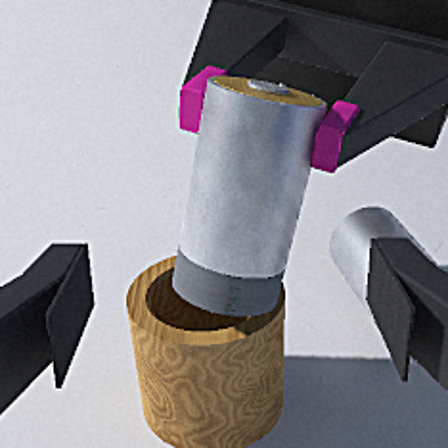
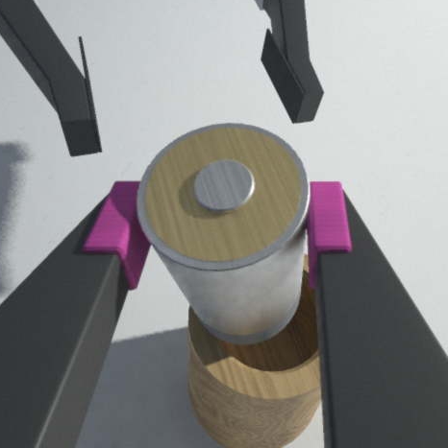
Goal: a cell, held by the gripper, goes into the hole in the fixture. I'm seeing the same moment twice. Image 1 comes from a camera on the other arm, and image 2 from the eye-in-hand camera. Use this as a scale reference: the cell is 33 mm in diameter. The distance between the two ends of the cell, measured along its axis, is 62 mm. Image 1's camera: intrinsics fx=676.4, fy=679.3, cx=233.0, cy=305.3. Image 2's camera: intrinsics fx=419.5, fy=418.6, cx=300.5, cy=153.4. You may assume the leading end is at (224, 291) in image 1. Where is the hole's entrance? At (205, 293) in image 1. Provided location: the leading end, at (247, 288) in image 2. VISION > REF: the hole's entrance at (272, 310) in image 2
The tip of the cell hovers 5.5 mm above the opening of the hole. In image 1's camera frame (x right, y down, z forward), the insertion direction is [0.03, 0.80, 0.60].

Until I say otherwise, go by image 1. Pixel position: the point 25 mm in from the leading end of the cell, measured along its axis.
(241, 215)
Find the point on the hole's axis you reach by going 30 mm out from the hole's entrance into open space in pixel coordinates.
(200, 211)
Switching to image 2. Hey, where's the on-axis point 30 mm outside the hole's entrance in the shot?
(286, 252)
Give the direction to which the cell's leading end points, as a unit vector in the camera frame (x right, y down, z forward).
[-0.03, 0.58, 0.81]
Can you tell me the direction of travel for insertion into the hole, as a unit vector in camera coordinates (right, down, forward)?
[-0.17, 0.76, 0.63]
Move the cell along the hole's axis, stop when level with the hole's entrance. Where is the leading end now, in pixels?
(246, 297)
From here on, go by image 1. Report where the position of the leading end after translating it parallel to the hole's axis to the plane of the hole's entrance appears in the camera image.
(225, 305)
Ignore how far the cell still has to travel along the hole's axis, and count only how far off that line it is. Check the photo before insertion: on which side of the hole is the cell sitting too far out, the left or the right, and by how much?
The right, 6 mm
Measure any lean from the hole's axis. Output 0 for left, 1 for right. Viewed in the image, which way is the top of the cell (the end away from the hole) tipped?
1
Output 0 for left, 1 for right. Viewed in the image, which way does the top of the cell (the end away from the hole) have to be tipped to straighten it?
0
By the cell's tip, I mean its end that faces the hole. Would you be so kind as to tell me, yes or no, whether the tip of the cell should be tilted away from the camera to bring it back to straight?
Yes
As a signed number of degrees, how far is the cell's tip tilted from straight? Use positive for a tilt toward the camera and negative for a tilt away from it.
+10°
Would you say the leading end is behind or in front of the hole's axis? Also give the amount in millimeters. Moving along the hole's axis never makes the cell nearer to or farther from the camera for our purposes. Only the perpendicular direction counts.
7 mm in front
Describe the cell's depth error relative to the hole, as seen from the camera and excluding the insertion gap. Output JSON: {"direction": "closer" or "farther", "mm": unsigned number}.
{"direction": "closer", "mm": 7}
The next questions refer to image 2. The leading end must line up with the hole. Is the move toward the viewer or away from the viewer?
toward
